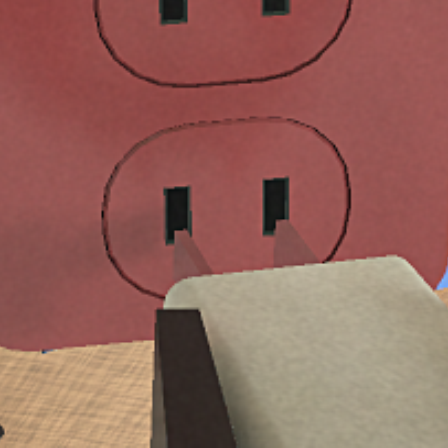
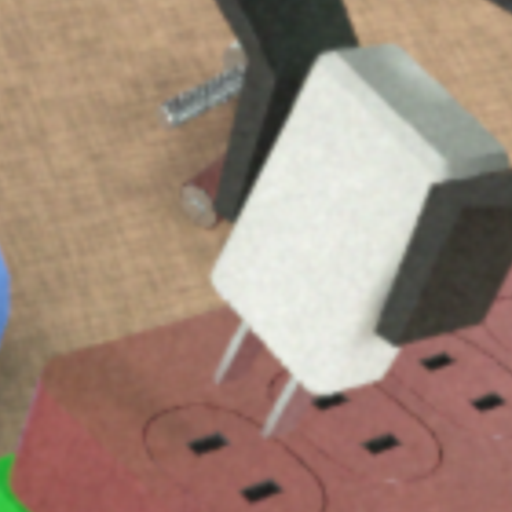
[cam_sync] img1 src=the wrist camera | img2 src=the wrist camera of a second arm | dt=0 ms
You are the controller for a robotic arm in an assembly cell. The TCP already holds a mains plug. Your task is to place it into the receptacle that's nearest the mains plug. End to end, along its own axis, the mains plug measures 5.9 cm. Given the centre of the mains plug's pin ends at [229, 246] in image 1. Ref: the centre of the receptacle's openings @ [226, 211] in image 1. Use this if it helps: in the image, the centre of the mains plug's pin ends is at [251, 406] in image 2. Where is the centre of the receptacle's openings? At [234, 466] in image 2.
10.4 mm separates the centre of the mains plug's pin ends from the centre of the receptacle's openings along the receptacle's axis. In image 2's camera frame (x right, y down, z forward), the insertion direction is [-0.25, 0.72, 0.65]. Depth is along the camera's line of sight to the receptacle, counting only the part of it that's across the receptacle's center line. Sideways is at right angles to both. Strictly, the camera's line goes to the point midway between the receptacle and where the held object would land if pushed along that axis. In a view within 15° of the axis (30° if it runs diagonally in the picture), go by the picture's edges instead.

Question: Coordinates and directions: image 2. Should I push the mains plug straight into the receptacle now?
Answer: No. Tilt the mains plug's tail end 5° to the left and 3° away from the viewer, pivoting on its tip. Turn it 3° anticlockwise, as seen from its tail end. Move the mains plug 1 mm to the right and 3 mm toward the viewer. Then guide it straight in.
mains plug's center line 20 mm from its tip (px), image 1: [295, 347]
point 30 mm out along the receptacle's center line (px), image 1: [296, 357]
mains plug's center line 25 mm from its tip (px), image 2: [316, 288]
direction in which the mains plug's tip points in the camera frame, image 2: [-0.31, 0.65, 0.70]
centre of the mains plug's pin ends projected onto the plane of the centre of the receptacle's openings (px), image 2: [231, 456]
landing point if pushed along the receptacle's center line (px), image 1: [208, 202]
